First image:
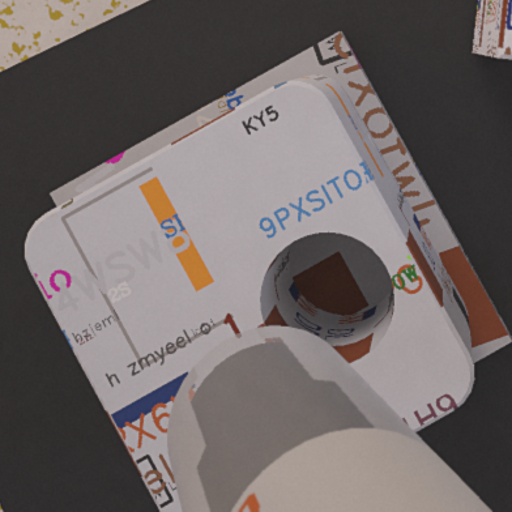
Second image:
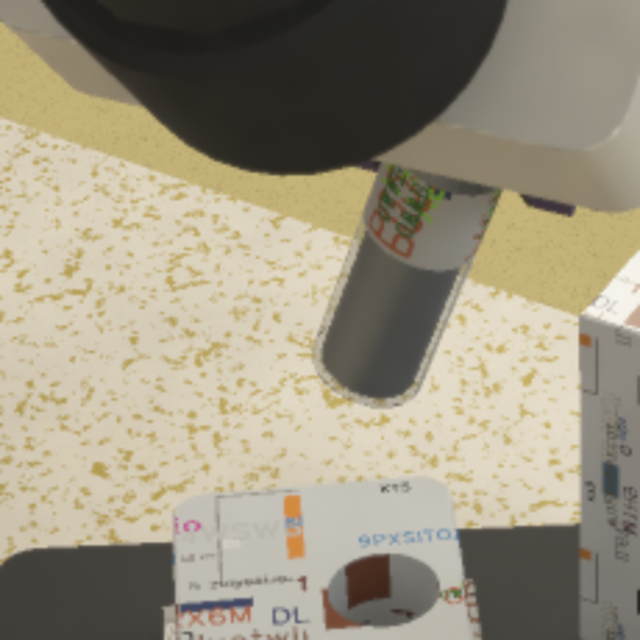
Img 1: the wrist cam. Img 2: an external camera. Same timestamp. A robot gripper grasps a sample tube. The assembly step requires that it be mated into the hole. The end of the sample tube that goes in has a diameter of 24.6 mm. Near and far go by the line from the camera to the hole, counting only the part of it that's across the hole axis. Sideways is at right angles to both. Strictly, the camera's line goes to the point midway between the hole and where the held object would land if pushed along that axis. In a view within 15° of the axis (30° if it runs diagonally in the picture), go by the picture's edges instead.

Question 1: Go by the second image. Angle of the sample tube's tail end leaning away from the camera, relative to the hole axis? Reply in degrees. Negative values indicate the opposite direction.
-8
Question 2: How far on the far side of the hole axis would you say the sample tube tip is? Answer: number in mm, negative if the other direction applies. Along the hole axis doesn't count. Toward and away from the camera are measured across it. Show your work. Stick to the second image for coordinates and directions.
The second image: tip at (366, 369), hole at (384, 589)
The first image: tip at (265, 422), hole at (327, 299)
Let g be the gap along the axis, d the offset away from the second image's camera, and s the offset to the right in the second image
s ≈ -1.0 mm
In the second image it looks 47.1 mm out along the axis: 0.75 g + 0.66 d = 47.1
In the first image it looks 16.7 mm out along the axis: 0.26 g - 0.62 d - 0.74 s = 16.7
Solving: g = 62.4 mm, d = 0.4 mm
Final answer: 0.4
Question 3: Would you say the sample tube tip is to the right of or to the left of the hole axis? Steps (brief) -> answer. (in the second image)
Tip at (366, 369), hole at (384, 589)
Gap along the axis ≈ 62.1 mm
Pushed straight in, it lands at (379, 588)
Its miss has a component of 4.4 px to the left
Scale that way ≈ 4.44 px/mm
Offset = 4.4 / 4.44 = 1.0 mm
Final answer: Left
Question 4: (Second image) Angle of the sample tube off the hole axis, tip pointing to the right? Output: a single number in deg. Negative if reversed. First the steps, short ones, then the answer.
Tip at (366, 369)
50 mm back along its center line: (433, 197)
If it were straight, that would be at (354, 171)
The difference has a component of 77.9 px to the right
At about 4.96 px/mm, that's 77.9 / 4.96 = 15.7 mm
Its tail end leans asin(15.7 / 50) = 18° that way, so its tip points to the left
Final answer: -18
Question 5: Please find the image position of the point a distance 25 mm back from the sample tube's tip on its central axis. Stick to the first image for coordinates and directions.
(308, 499)
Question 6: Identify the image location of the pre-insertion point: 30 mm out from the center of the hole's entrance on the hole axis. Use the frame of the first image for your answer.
(306, 347)
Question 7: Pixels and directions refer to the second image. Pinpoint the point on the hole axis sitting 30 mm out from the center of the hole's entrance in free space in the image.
(377, 486)
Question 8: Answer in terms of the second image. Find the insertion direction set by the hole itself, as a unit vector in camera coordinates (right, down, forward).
[-0.01, 0.76, 0.65]
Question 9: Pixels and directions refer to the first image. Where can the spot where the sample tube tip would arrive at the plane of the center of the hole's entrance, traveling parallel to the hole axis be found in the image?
(321, 299)
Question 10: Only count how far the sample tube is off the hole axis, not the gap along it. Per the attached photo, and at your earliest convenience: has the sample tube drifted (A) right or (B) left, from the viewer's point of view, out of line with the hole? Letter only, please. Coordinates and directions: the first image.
B
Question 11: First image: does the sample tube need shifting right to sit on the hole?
yes
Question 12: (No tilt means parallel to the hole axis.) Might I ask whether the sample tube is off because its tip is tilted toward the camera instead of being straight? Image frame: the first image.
No
